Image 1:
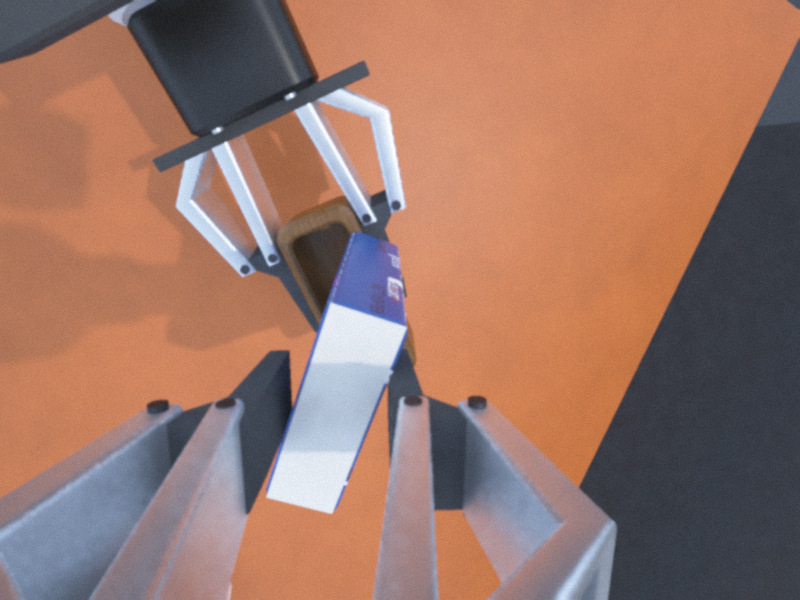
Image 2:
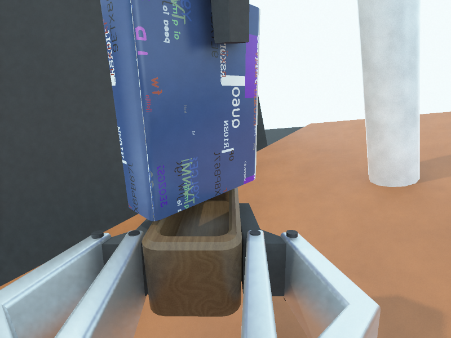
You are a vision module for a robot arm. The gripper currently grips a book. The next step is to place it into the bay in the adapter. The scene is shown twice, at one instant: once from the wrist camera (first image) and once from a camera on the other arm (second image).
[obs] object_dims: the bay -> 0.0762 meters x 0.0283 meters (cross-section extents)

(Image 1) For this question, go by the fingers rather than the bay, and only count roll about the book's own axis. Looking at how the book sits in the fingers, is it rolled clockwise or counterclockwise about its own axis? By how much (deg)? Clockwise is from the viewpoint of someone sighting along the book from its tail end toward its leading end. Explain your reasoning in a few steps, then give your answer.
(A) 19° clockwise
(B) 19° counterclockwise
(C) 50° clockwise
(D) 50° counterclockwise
Across its leading end, its midline runs from [329, 298] to [376, 313]
Square in the fingers, that would run from [328, 305] to [377, 306]
So it's rolled about 19° clockwise
So: A
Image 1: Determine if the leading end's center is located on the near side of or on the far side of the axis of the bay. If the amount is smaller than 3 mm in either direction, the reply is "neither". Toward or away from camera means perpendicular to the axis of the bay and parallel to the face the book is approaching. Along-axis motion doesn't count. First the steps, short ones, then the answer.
Image 1: leading end at [353, 306], bay at [348, 301]
Image 2: leading end at [199, 190], bay at [202, 195]
Let g be the gap along the axis, d the offset away from image 1's camera, and s the offset to the right in image 1
s ≈ 2.7 mm
In image 1 it looks 1.6 mm out along the axis: 0.37 g + 0.93 d - 0.02 s = 1.6
In image 2 it looks 2.7 mm out along the axis: 0.92 g + 0.29 d + 0.26 s = 2.7
Solving: g = 1.8 mm, d = 1.0 mm
So: neither
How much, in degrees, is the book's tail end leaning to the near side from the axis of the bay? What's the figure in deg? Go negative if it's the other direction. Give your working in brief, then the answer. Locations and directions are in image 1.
Leading end at [353, 306]
50 mm back along its center line: [344, 353]
If it were straight, that would be at [344, 354]
The difference has a component of 0.6 px to the near side
At about 2.31 px/mm, that's 0.6 / 2.31 = 0.3 mm
Its tail end leans asin(0.3 / 50) = 0° that way
So: 0
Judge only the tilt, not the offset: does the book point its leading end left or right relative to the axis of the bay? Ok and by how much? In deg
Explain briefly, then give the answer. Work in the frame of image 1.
Leading end at [353, 306]
50 mm back along its center line: [344, 353]
If it were straight, that would be at [344, 354]
The difference has a component of 0.4 px left
At about 2.61 px/mm, that's 0.4 / 2.61 = 0.2 mm
Its tail end leans asin(0.2 / 50) = 0° that way
So: 0°
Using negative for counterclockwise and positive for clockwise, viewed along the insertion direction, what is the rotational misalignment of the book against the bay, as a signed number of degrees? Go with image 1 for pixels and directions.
+42°
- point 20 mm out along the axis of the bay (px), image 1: [345, 317]
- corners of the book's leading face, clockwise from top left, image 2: [125, 206], [228, 171], [257, 179], [153, 223]
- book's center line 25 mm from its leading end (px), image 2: [197, 145]
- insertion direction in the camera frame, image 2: [0.01, 0.96, 0.29]
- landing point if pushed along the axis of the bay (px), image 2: [200, 193]
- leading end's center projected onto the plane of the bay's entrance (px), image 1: [353, 304]
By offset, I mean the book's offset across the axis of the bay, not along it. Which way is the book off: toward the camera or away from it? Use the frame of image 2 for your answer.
Away from the camera, 2.6 mm.
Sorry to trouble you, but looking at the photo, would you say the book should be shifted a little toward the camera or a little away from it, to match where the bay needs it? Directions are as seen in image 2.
toward
